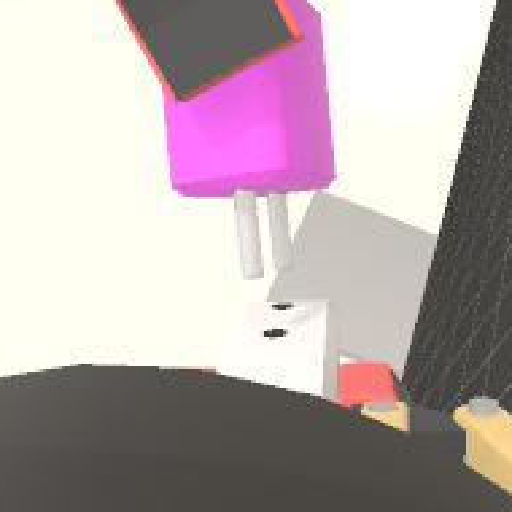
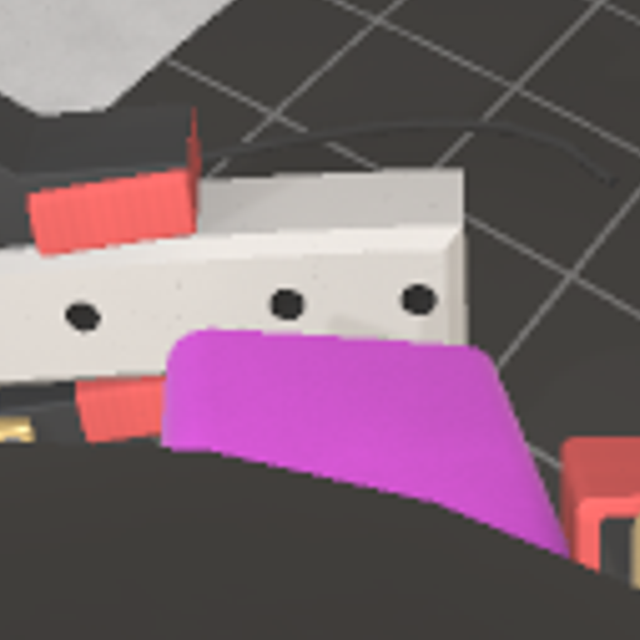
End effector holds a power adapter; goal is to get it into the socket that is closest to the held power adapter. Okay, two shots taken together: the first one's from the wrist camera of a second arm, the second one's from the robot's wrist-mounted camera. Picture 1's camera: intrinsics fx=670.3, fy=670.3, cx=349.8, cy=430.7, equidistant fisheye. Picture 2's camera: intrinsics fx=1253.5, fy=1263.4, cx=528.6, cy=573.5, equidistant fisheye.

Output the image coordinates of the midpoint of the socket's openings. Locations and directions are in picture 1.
[279, 318]
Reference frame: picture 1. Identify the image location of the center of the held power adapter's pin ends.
[269, 274]
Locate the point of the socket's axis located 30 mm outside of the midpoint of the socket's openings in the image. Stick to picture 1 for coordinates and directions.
[271, 186]
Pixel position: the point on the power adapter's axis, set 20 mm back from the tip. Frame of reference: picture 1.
[260, 181]
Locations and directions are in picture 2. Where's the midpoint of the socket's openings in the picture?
[352, 302]
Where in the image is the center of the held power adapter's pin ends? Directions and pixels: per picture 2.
[310, 345]
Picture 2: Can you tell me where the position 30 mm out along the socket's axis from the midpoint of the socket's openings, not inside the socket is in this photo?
[335, 432]
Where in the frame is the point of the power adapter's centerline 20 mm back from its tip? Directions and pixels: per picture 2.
[325, 425]
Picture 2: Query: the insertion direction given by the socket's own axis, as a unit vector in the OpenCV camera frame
[-0.04, -0.70, 0.71]
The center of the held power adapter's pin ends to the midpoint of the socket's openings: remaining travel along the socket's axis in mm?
11.9 mm
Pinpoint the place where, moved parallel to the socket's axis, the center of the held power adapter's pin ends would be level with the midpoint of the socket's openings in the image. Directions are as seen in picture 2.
[318, 298]
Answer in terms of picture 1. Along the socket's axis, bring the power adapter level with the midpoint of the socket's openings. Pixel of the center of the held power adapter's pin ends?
[273, 326]
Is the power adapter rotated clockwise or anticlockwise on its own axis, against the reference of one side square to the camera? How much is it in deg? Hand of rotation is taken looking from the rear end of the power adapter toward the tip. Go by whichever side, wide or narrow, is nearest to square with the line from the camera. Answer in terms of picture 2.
17 degrees clockwise
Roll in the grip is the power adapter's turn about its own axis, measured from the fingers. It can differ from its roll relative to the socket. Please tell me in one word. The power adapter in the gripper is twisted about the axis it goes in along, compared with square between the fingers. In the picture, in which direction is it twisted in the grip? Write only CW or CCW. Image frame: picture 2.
CW
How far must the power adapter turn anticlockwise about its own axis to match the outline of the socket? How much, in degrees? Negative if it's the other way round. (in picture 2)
14
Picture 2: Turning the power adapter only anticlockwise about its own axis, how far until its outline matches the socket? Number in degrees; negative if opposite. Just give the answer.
14
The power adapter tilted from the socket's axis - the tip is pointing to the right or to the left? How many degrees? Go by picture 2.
10 degrees left
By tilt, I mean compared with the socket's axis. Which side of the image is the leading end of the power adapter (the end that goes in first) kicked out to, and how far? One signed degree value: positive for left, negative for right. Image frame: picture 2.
10°
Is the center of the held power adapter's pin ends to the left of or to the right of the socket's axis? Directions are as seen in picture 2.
left
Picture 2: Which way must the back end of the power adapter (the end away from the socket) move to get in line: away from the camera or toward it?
Away from the camera
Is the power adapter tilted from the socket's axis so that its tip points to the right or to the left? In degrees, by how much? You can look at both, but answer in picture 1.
3 degrees right
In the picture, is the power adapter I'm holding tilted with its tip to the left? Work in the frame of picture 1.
No
